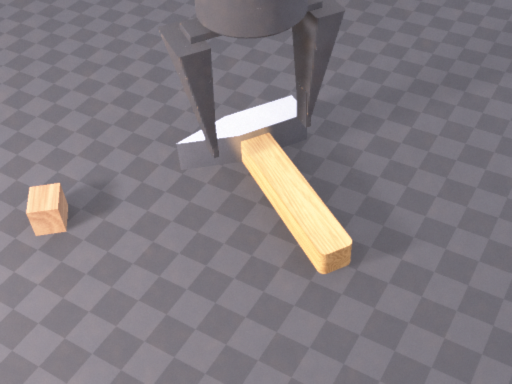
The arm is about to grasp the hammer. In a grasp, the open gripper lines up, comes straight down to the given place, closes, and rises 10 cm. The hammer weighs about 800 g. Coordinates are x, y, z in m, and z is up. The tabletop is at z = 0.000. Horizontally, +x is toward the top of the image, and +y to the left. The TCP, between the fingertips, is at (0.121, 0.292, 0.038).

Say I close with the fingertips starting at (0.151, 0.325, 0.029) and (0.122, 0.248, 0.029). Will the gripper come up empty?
Yes.
